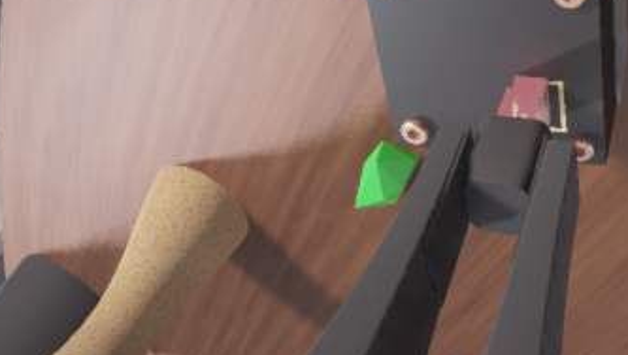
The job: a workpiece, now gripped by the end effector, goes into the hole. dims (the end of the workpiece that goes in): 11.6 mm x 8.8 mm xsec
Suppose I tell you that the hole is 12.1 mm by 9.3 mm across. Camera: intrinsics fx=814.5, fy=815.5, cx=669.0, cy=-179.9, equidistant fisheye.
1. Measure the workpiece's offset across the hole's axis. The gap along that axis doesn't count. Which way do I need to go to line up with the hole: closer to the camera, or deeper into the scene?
Deeper into the scene.
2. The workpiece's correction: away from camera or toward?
Away from the camera.
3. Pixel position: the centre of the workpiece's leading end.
(533, 97)
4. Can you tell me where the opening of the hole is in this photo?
(543, 105)
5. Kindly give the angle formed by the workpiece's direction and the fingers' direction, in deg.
1°
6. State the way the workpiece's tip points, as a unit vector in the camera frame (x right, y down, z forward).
[0.06, -0.34, 0.94]
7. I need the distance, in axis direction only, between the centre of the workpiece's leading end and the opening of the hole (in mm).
0 mm
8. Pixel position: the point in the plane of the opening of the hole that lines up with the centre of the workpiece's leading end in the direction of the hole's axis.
(534, 97)
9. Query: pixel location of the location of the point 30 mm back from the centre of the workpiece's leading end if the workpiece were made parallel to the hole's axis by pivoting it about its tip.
(502, 199)
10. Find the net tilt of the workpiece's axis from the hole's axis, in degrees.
0°
